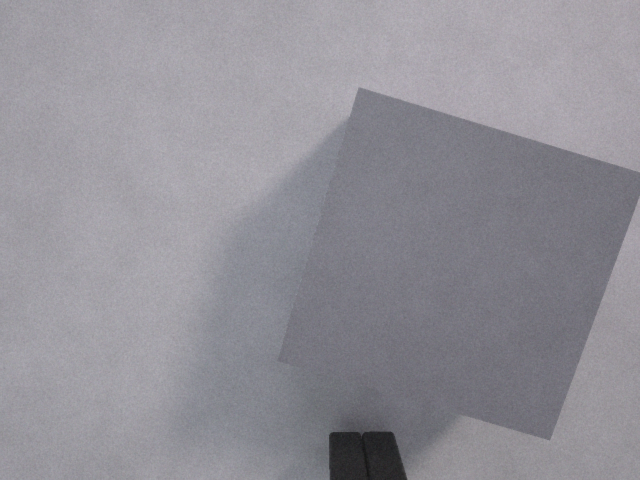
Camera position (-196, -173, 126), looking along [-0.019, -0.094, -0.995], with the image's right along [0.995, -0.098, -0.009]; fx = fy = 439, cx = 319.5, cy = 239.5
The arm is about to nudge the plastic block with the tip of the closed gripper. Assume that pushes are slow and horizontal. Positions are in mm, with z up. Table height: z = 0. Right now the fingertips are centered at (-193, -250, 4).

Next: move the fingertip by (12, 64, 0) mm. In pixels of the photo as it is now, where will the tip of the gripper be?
(384, 236)

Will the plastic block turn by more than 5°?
Yes.
